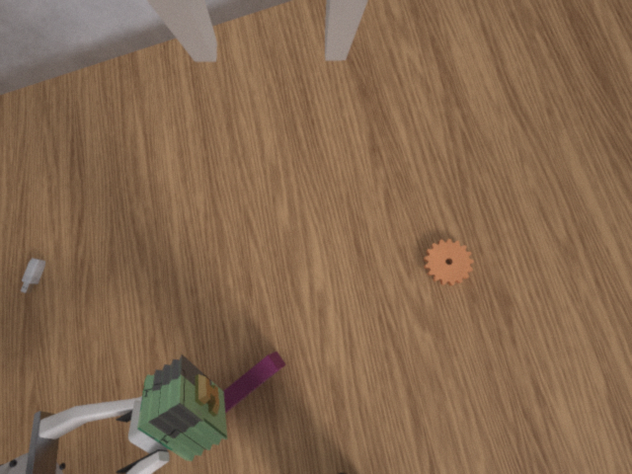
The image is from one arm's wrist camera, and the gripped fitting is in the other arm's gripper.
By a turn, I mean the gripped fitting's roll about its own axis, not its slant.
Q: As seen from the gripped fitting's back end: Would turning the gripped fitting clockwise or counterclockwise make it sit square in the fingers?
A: clockwise
